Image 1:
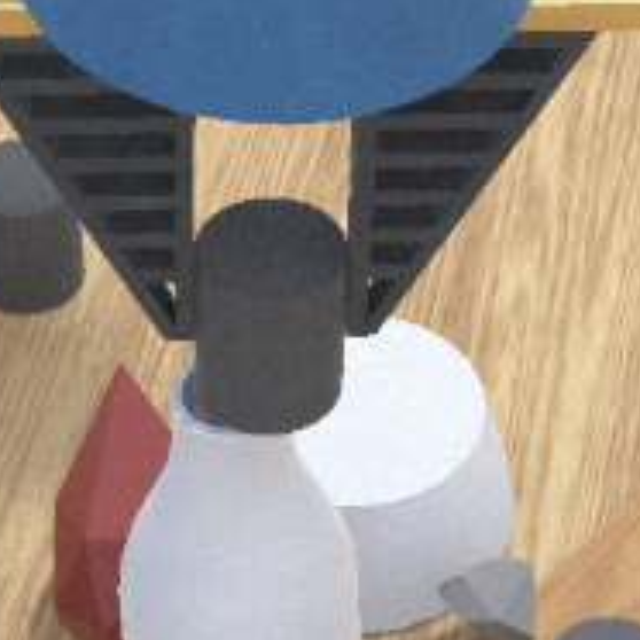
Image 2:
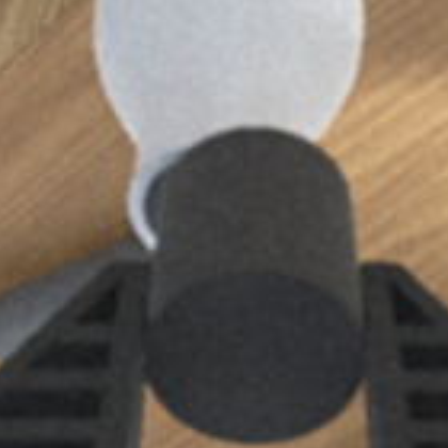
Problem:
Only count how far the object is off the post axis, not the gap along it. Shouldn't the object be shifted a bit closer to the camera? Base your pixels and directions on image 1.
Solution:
Yes

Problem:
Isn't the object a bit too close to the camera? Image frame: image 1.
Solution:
No

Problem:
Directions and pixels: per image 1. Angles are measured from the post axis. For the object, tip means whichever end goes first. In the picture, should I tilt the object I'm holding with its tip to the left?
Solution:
No

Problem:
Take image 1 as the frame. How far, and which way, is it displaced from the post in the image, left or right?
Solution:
6.2 mm right

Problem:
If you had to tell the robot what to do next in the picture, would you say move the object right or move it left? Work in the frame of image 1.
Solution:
I'd say move it left.

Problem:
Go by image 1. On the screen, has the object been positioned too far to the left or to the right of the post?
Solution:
It has been positioned too far to the right.
